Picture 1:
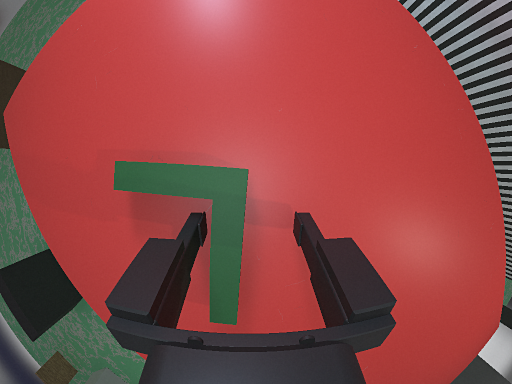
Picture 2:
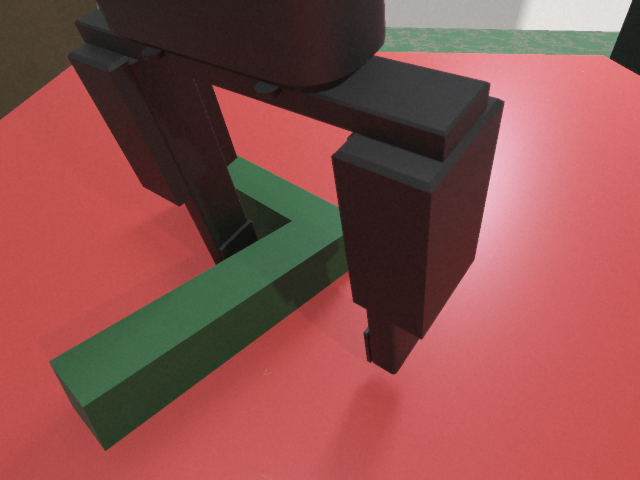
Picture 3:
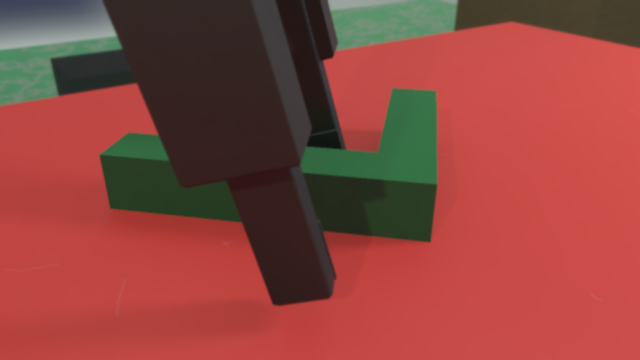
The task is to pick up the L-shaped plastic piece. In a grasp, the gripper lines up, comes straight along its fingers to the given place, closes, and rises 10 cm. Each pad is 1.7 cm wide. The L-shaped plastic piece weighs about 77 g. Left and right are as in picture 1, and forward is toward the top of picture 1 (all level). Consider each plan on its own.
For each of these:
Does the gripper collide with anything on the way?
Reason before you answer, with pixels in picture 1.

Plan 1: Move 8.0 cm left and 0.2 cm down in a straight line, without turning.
Path of the gripper's tip: [250, 222] to [146, 220]
Height above the table: 0.6 cm to 0.4 cm
After 3.6 cm, a finger hits the L-shaped plastic piece at [244, 212].
Answer: Yes

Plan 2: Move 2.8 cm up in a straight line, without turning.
Path of the gripper's tip: [250, 222] to [250, 233]
Height above the table: 0.6 cm to 3.4 cm
Nothing is in the way.
Answer: No
